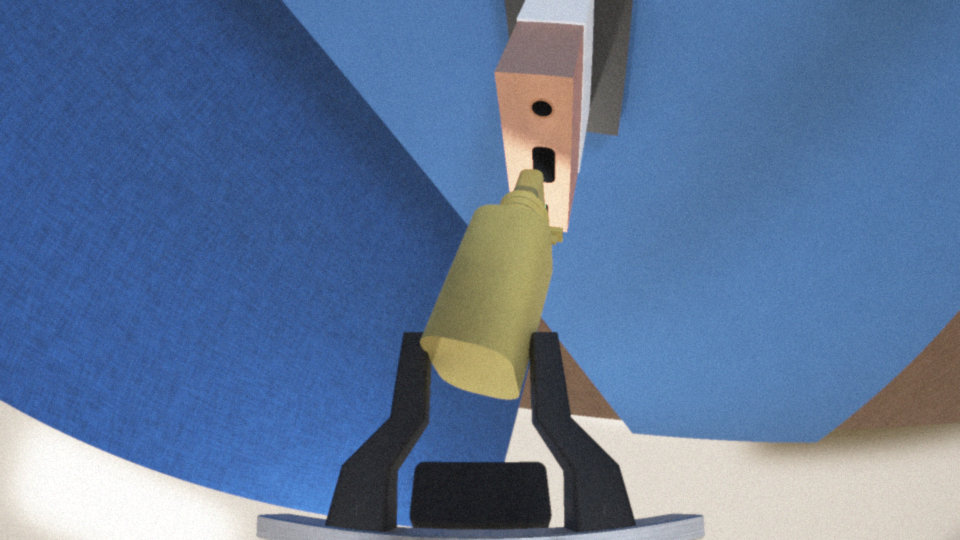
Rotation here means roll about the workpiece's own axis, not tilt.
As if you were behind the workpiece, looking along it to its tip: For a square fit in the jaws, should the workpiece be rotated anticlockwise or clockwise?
Clockwise

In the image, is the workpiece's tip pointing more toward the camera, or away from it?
Away
